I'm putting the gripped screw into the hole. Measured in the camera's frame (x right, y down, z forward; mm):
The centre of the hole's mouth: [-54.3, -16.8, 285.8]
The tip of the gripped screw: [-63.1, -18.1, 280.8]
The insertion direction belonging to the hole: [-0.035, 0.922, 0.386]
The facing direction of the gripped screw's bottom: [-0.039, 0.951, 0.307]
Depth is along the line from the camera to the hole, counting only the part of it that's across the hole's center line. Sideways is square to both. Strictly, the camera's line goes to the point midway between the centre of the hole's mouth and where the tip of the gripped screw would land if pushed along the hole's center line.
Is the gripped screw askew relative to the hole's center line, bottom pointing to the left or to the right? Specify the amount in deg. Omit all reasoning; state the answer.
Left, 1°

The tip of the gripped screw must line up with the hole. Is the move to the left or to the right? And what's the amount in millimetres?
Right, 9.5 mm

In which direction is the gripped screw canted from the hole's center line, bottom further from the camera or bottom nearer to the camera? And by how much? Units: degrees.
Nearer, 5°

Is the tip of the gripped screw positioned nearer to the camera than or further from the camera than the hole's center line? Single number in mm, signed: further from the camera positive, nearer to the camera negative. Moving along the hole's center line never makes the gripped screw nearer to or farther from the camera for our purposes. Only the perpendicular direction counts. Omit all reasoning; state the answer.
-2.2
